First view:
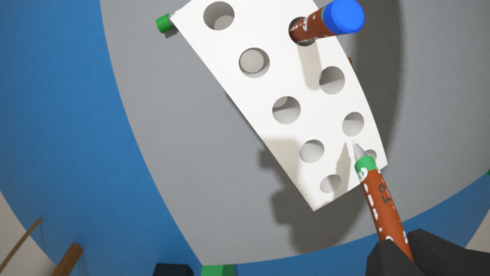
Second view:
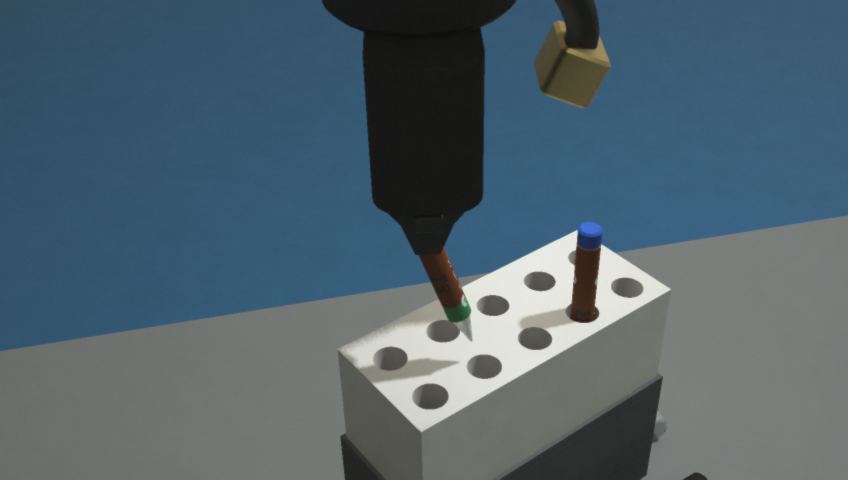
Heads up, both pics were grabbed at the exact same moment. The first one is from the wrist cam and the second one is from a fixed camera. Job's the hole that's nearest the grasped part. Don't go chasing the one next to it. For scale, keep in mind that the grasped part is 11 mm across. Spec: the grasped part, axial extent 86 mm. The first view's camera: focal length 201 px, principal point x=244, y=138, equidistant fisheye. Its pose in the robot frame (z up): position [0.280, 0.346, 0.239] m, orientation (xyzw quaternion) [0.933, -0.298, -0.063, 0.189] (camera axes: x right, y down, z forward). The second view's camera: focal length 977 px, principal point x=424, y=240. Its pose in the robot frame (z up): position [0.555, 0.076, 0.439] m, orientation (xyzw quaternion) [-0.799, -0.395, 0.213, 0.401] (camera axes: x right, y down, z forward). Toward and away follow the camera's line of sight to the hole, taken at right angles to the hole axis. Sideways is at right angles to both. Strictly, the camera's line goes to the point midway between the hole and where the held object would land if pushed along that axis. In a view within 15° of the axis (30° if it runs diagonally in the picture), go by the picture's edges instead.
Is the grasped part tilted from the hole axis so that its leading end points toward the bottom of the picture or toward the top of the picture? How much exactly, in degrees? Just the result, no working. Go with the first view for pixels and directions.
Up, 17 deg

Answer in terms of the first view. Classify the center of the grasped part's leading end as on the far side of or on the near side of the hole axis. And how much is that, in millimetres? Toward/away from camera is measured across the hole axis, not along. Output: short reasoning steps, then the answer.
The first view: leading end at x=353, y=140, hole at x=353, y=124
The second view: leading end at x=471, y=340, hole at x=484, y=366
Let g be the gap along the axis, d the offset away from the first view's camera, and s the offset downward in the first view
s ≈ 7.2 mm
In the first view it looks 4.8 mm out along the axis: 0.58 g + 0.81 d - 0.04 s = 4.8
In the second view it looks 11.0 mm out along the axis: 0.73 g - 0.62 d + 0.31 s = 11.0
Solving: g = 10.8 mm, d = -1.4 mm
Answer: Near side, 1.4 mm

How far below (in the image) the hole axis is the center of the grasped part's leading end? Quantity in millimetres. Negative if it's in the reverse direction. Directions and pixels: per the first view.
+7.2
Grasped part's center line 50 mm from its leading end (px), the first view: x=388, y=224
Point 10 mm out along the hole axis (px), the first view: x=361, y=130
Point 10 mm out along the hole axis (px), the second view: x=484, y=349
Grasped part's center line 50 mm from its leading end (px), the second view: x=432, y=255
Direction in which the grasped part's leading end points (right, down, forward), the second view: [0.35, 0.77, 0.54]
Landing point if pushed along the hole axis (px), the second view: x=471, y=359
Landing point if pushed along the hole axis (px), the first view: x=344, y=132

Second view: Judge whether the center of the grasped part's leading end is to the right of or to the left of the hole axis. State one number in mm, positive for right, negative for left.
-5.8
